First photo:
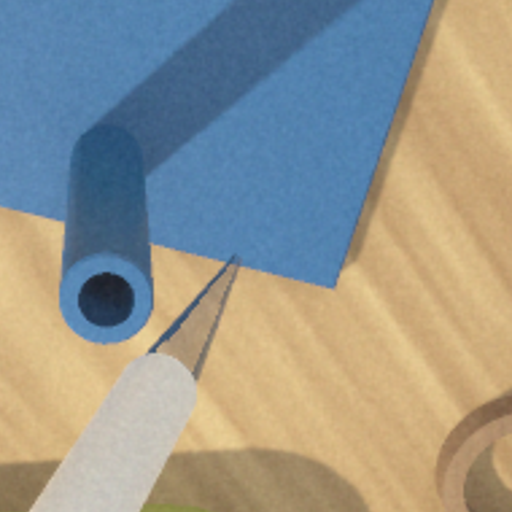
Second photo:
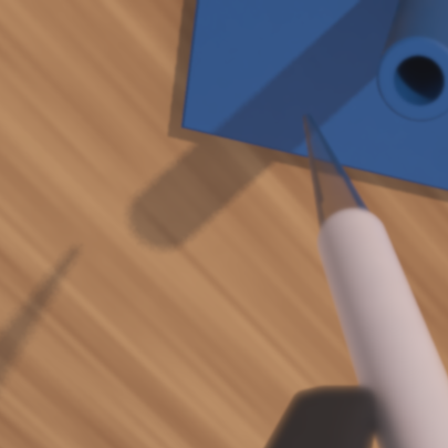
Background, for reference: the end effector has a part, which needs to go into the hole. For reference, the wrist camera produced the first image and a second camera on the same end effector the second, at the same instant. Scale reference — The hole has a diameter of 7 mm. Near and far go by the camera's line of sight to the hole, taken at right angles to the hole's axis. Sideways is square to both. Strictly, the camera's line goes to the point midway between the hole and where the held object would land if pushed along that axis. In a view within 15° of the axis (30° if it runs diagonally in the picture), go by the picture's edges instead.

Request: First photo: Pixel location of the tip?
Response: [236, 260]
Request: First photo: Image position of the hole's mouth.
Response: [106, 300]
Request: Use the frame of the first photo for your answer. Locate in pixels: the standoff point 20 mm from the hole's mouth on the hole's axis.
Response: [106, 361]
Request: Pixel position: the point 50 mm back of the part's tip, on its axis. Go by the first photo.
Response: [139, 422]
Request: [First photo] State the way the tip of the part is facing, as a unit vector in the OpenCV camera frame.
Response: [0.25, -0.49, 0.83]
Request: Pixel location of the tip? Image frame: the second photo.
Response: [307, 118]
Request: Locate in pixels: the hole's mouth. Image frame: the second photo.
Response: [419, 80]
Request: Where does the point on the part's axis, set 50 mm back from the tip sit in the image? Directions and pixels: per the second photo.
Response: [362, 270]
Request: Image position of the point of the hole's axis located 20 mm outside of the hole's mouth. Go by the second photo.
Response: [408, 129]
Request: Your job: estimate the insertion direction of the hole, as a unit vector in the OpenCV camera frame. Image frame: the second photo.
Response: [0.00, -0.51, 0.86]
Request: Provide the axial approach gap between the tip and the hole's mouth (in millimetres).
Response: 0 mm
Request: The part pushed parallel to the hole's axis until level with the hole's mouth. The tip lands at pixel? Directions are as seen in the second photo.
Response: [307, 117]
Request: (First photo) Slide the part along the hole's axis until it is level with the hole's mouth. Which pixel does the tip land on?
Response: [236, 259]
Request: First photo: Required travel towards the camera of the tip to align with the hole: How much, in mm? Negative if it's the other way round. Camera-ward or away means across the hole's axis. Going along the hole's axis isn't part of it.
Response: -3
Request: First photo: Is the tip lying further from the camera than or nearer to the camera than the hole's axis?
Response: Nearer
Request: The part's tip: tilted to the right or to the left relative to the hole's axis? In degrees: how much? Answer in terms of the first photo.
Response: Right, 14°
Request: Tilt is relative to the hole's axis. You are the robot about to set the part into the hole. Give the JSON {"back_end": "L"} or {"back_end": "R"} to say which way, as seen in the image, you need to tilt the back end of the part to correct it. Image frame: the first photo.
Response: {"back_end": "R"}
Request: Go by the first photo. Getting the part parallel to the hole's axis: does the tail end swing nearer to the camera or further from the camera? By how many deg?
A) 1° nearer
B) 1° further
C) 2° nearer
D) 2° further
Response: D
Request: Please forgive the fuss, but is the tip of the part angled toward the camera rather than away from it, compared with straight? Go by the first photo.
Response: No
